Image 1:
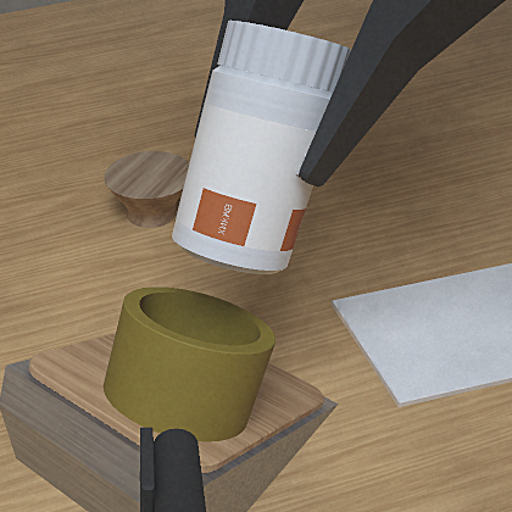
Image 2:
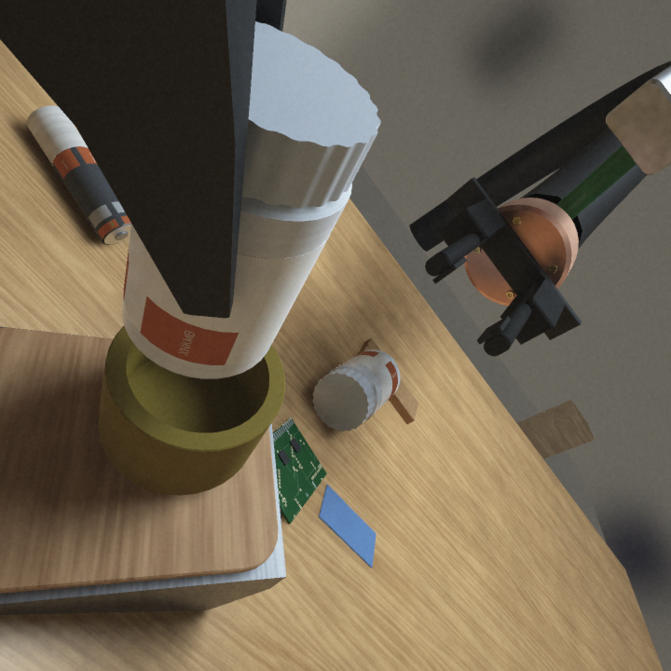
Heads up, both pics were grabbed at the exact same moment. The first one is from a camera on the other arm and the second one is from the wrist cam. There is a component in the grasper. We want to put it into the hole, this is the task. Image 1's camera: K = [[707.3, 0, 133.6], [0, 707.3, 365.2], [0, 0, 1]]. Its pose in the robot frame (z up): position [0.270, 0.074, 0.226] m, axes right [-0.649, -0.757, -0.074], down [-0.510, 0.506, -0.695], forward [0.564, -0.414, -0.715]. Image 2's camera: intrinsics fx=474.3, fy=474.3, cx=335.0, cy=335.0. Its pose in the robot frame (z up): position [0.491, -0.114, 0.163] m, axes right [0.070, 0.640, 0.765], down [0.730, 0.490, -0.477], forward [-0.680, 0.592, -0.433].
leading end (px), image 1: [227, 255]
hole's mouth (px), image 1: [200, 317]
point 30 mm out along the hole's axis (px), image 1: [224, 232]
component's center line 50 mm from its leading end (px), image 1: [272, 97]
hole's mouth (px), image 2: [202, 369]
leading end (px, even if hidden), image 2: [201, 319]
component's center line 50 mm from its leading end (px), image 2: [252, 162]
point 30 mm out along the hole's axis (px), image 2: [226, 305]
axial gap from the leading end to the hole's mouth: 22.0 mm
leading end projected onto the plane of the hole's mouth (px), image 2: [185, 365]
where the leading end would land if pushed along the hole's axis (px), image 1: [209, 316]
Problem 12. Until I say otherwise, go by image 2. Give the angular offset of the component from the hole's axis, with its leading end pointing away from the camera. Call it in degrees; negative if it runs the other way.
1
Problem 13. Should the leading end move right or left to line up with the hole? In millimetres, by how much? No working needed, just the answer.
right, 4.9 mm
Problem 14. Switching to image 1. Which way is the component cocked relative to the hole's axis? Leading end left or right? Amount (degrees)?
right, 1 degree
